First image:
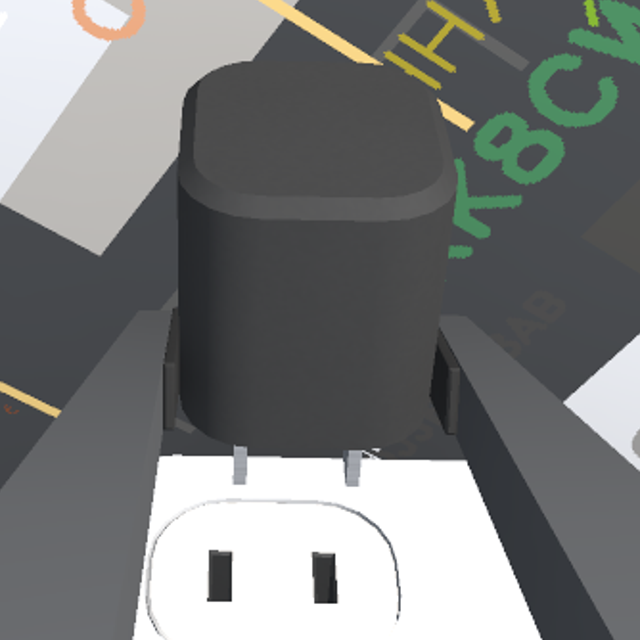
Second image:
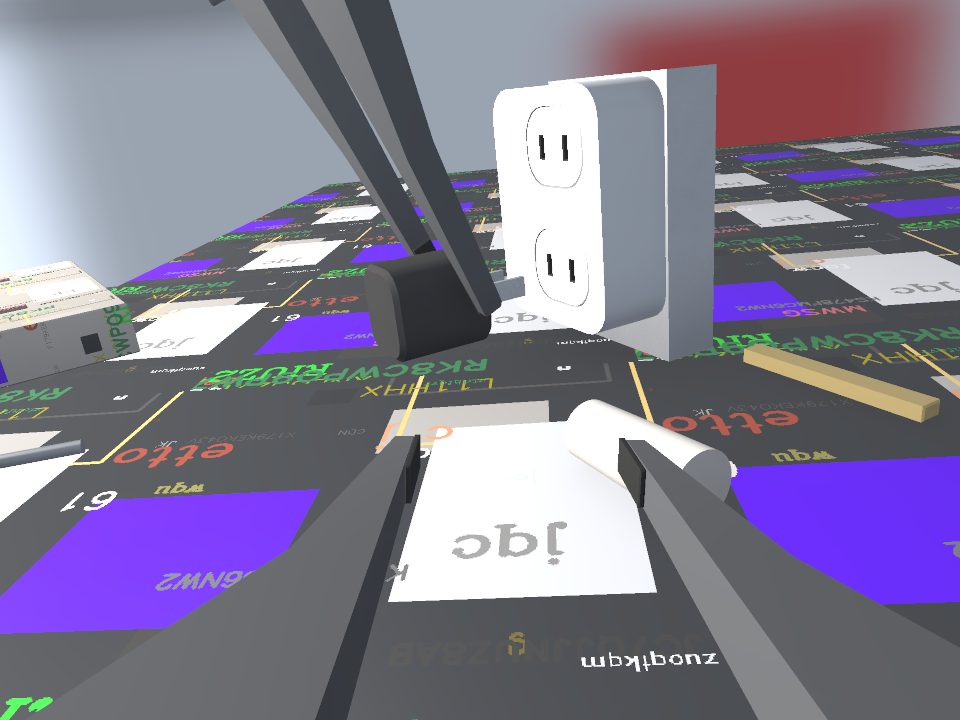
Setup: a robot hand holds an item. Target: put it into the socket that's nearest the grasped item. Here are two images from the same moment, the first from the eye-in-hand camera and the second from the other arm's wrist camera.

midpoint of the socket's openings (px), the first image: (272,576)
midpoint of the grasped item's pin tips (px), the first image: (295,467)
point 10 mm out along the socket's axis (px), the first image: (275,519)
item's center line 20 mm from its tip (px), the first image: (302,333)
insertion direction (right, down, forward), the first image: [-0.02, 0.83, 0.55]
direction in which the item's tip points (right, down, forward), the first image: [-0.02, 0.83, 0.55]
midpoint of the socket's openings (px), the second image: (560,267)
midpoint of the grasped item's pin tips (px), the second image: (513,282)
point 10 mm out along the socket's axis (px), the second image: (535,274)
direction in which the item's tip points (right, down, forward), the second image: [0.87, -0.25, 0.43]
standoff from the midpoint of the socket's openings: 17 mm
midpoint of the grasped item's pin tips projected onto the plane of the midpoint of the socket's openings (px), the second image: (557,271)
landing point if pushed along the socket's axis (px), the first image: (289,566)

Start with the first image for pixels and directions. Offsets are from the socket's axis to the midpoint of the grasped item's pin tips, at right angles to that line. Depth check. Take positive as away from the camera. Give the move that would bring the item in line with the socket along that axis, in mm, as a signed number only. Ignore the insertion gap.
-2

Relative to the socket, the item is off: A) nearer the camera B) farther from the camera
B

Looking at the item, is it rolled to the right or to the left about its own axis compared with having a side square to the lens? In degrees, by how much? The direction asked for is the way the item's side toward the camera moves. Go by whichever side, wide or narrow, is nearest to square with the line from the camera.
4° right

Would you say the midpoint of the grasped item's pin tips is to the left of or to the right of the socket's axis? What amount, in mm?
2 mm right

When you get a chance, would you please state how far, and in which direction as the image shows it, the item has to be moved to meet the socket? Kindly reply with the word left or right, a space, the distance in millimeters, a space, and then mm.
left 2 mm

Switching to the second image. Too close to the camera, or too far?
Too far.

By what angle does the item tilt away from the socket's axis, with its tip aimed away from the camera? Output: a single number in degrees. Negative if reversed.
0

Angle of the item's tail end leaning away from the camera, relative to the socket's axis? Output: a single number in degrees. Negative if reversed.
0
